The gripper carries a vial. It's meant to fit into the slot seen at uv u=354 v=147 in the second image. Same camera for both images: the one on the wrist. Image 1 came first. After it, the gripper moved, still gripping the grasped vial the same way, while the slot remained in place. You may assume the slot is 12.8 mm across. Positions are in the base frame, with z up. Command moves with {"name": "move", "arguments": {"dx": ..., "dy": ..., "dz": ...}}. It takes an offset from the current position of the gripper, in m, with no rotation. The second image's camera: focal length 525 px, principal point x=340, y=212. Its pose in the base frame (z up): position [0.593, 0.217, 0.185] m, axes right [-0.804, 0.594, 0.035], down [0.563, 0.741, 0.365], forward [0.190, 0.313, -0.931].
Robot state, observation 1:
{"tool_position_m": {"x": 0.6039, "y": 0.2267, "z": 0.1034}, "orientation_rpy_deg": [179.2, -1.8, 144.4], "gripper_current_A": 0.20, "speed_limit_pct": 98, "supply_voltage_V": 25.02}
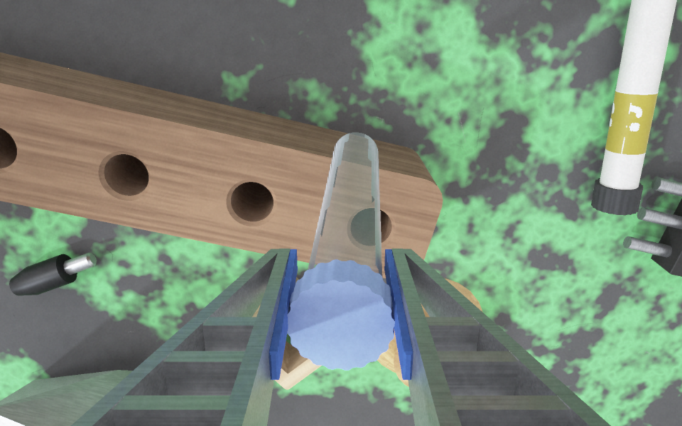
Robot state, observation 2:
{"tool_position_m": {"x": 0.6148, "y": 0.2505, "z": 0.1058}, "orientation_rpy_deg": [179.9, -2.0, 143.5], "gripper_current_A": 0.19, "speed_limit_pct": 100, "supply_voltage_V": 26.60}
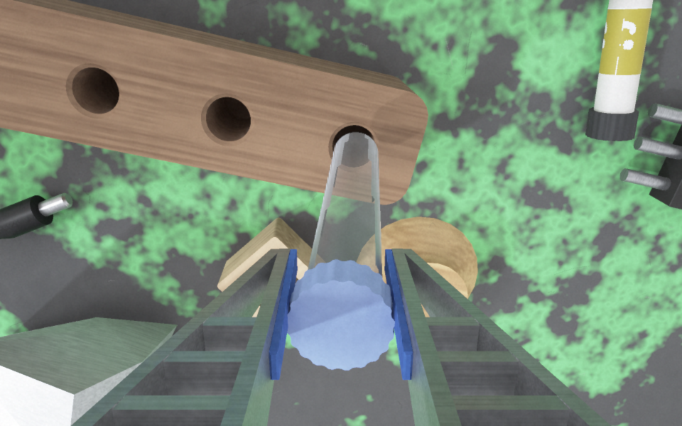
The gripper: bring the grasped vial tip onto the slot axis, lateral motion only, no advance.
{"name": "move", "arguments": {"dx": 0.0005, "dy": 0.0007, "dz": 0.0000}}
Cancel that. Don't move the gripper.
{"name": "move", "arguments": {"dx": 0.0000, "dy": 0.0000, "dz": 0.0000}}
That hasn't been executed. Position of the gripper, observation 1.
{"x": 0.6039, "y": 0.2267, "z": 0.1034}
